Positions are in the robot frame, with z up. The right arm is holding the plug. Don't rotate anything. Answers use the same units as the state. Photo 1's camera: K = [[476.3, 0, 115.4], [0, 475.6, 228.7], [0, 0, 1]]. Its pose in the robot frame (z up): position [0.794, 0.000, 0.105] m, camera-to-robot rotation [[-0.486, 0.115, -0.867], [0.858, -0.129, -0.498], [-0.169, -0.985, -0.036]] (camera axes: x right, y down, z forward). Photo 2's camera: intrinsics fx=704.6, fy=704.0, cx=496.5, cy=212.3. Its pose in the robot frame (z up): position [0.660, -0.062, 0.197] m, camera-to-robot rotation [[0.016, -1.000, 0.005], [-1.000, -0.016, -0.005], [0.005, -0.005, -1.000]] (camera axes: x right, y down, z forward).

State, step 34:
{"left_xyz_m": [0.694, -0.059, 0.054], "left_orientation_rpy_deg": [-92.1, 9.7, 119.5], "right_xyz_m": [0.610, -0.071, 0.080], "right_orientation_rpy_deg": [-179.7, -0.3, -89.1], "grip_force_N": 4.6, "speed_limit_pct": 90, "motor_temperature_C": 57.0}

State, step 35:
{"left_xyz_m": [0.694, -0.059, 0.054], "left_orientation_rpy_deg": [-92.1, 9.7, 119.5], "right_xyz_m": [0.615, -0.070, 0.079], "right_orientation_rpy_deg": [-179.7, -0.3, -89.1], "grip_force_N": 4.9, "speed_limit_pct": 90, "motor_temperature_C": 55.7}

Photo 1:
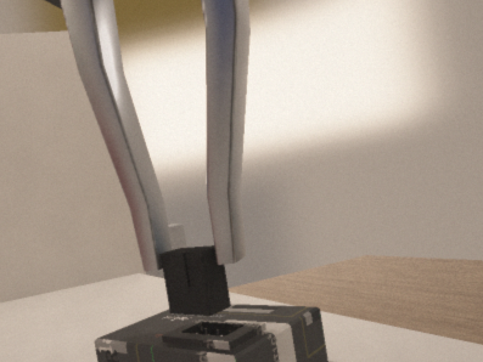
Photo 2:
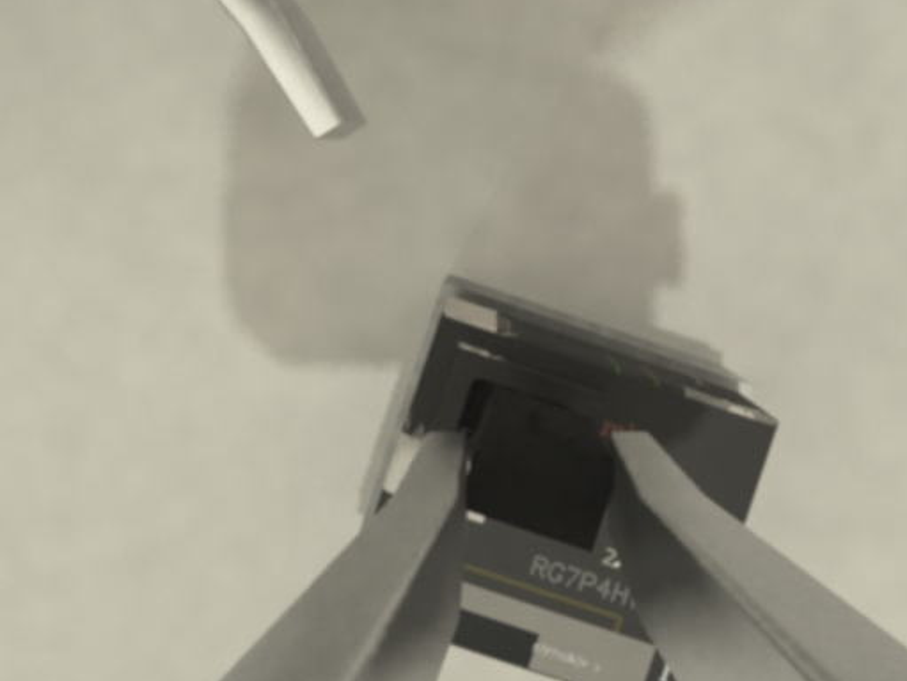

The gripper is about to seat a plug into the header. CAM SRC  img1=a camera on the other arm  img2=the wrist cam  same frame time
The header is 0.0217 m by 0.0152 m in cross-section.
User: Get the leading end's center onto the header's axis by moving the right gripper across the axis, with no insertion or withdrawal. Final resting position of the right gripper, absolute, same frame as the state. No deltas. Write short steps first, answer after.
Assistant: Now at [0.615, -0.070, 0.079]
Move by [-0.001, 0.004, 0.000]
x: 0.615 - 0.001 = 0.614
y: -0.070 + 0.004 = -0.066
z: 0.079 + 0.000 = 0.079
Answer: [0.614, -0.066, 0.079]
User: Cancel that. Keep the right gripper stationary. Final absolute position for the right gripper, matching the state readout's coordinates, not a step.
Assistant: [0.615, -0.070, 0.079]
